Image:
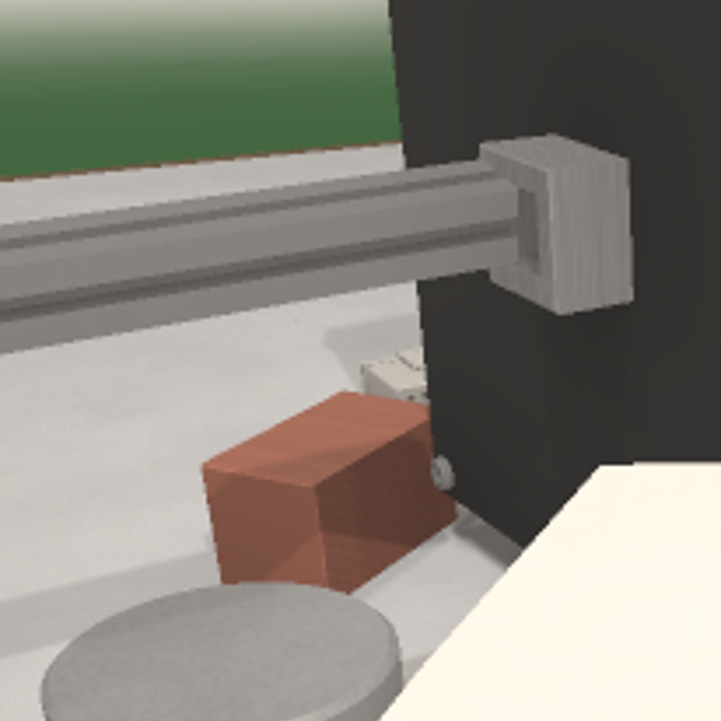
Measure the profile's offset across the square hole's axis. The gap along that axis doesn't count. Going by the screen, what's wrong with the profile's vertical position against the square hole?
It's high
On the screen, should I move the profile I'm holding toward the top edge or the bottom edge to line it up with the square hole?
bottom
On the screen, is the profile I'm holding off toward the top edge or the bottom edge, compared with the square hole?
top
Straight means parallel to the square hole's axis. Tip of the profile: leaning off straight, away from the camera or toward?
Toward
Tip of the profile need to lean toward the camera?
No
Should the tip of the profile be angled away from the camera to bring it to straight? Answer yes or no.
yes
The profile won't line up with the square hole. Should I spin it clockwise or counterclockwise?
Spin it 11° counterclockwise.
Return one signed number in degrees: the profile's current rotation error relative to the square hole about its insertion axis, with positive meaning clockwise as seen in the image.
11
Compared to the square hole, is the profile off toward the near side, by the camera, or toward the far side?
Toward the near side, 2 mm.
